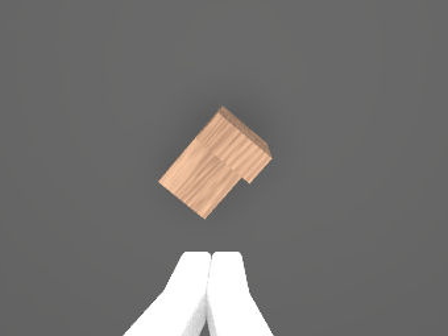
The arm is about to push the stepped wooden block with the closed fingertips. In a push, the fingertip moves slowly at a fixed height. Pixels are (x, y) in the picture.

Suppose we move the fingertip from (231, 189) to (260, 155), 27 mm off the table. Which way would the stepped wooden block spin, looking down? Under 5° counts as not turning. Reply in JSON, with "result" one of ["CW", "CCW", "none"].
{"result": "CCW"}
